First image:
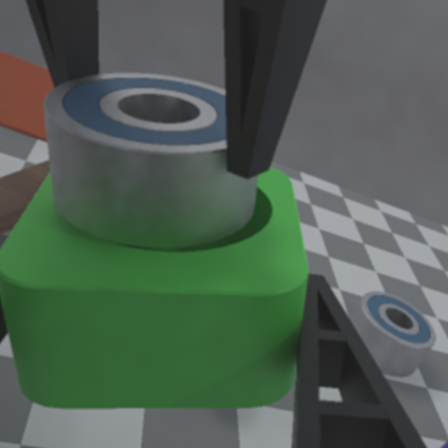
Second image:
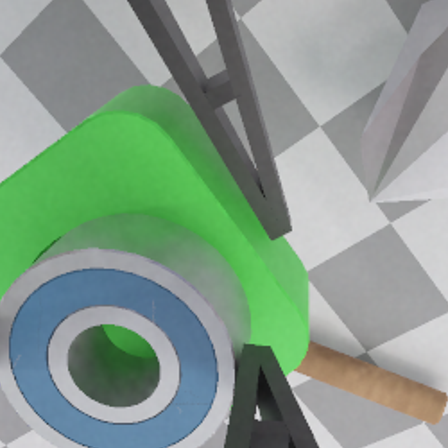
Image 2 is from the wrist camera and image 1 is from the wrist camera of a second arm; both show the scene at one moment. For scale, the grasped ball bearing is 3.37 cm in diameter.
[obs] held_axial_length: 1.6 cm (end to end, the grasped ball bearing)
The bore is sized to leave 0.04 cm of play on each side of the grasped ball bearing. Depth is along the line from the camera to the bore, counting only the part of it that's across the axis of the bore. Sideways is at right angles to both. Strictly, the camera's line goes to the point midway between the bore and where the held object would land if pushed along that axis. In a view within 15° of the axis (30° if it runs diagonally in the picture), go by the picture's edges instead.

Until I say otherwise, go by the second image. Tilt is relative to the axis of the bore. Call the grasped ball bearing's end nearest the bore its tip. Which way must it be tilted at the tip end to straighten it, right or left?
left

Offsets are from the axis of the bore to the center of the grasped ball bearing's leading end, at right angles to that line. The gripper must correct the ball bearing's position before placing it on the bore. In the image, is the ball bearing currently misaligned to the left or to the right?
To the right

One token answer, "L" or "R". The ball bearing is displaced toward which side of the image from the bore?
R

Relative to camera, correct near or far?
Far

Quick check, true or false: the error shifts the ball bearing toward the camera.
True
